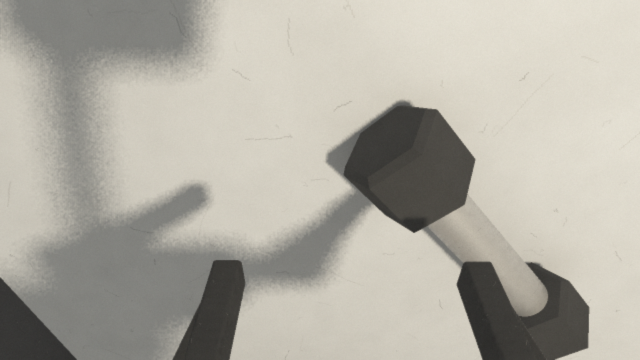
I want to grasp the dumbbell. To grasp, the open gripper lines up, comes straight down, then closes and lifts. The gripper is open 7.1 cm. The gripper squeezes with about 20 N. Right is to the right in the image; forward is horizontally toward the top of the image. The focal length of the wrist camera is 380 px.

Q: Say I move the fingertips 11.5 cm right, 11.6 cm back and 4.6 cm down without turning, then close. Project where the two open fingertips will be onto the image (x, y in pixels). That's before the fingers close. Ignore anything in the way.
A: (469, 341) and (587, 342)

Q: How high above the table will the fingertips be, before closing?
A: 2.9 cm

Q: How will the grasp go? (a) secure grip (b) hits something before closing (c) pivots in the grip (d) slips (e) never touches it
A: d

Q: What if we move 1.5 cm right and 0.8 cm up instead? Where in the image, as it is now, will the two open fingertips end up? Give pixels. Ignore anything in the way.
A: (286, 292) and (513, 293)

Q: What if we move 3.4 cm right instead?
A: (346, 272) and (562, 274)

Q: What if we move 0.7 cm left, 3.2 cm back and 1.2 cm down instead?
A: (241, 300) and (417, 301)

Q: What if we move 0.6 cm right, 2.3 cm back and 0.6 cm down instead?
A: (270, 301) and (458, 302)

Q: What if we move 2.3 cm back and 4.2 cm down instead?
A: (265, 235) and (421, 235)

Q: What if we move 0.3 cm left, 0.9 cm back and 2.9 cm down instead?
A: (250, 231) and (425, 232)
